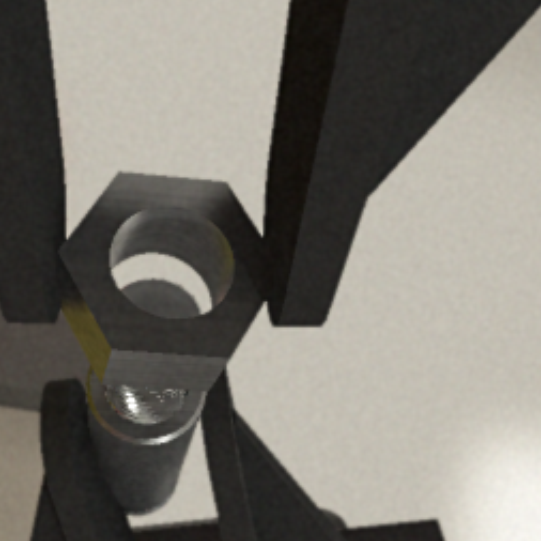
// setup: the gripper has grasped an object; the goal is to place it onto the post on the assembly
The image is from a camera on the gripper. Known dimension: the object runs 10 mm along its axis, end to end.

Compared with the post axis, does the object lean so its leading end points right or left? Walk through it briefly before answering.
Leading end at [156, 303]
10 mm back along its center line: [172, 261]
If it were straight, that would be at [161, 261]
The difference has a component of 11.0 px right
At about 10.35 px/mm, that's 11.0 / 10.35 = 1.1 mm
Its rear end leans asin(1.1 / 10) = 6° that way, so its leading end points left
So: Left

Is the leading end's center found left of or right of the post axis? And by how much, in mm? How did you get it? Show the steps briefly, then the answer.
Leading end at [156, 303], post at [153, 322]
Gap along the axis ≈ 5.0 mm
Pushed straight on, it lands at [153, 322]
Its miss has a component of 0.2 px left
Scale that way ≈ 8.84 px/mm
Offset = 0.2 / 8.84 = 0.0 mm
So: 0.0 mm

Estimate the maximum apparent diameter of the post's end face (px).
102

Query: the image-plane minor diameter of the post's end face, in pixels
93

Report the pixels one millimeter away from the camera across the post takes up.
8.1

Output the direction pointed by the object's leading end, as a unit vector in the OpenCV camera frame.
[-0.13, 0.40, 0.91]
